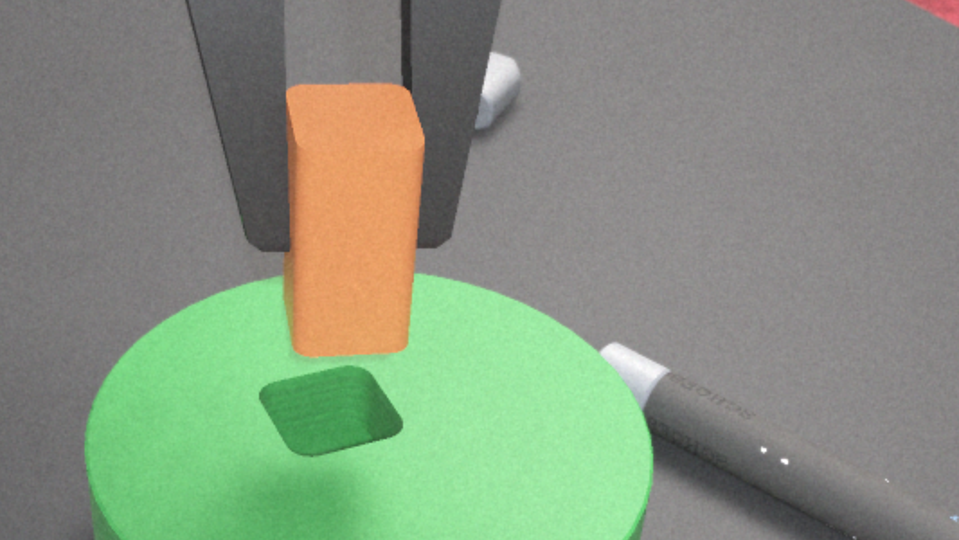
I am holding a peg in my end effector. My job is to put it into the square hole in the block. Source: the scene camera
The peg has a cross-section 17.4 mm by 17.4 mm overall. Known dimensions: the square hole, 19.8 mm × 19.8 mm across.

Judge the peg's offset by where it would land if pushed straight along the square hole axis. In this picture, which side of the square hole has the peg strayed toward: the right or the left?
It has strayed toward the right.

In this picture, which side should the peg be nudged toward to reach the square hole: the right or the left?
It should be nudged toward the left.

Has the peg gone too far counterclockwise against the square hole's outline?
No

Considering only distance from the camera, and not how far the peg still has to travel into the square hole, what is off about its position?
It is too close to the camera

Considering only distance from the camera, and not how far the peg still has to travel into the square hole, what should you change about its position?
Move it farther from the camera
